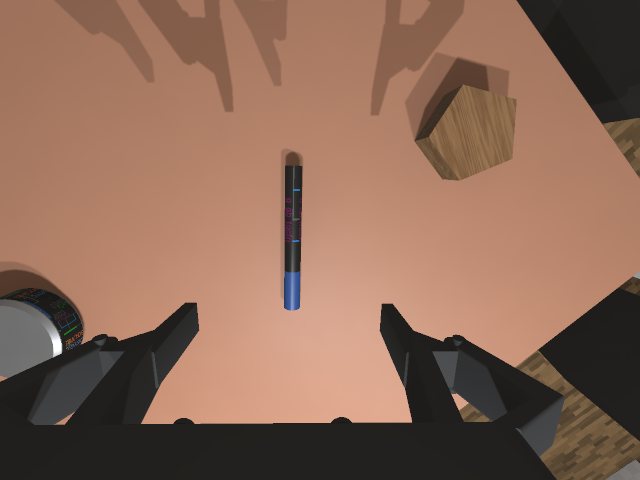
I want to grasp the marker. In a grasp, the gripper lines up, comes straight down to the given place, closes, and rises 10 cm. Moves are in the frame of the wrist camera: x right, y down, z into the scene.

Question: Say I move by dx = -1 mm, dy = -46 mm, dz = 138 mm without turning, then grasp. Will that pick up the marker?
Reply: Yes.

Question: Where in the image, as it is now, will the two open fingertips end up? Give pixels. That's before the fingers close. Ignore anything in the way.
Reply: (257, 231) and (349, 232)
